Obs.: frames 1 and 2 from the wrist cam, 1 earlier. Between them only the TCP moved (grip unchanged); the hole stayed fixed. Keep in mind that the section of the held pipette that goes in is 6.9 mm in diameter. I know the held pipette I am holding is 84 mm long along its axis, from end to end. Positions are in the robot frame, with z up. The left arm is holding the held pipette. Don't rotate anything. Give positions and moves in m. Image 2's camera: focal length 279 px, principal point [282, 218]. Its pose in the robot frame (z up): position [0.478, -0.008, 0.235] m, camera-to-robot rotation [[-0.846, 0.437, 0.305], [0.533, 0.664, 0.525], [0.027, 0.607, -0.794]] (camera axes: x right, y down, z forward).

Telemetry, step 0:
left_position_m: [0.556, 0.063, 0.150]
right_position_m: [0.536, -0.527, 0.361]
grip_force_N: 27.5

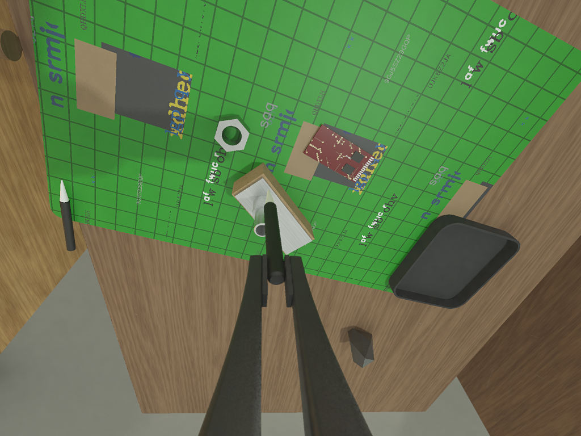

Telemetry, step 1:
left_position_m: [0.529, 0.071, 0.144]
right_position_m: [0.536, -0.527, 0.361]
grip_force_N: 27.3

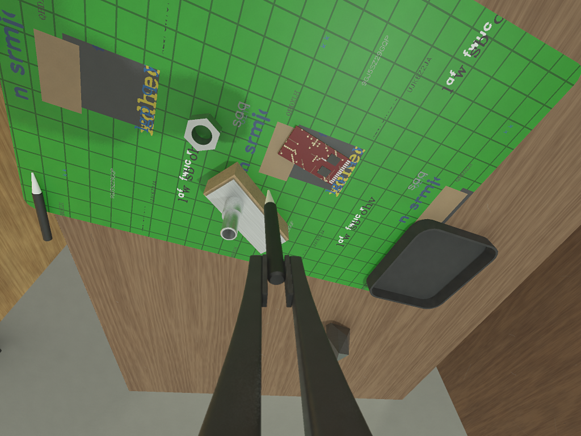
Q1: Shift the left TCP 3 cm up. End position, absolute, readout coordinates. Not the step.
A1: [0.529, 0.071, 0.174]
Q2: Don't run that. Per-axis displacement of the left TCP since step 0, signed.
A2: [-0.027, 0.008, -0.006]
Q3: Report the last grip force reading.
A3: 27.3 N
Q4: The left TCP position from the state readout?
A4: [0.529, 0.071, 0.144]
